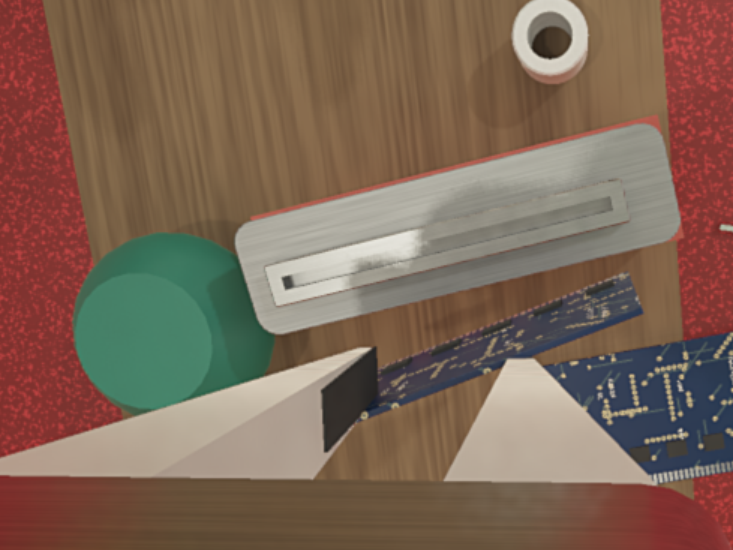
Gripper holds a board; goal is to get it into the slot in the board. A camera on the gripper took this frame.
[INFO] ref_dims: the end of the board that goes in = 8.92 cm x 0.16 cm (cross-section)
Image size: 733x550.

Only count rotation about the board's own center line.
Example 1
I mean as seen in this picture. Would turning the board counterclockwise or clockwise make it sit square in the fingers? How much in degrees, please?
clockwise, 21.8 degrees
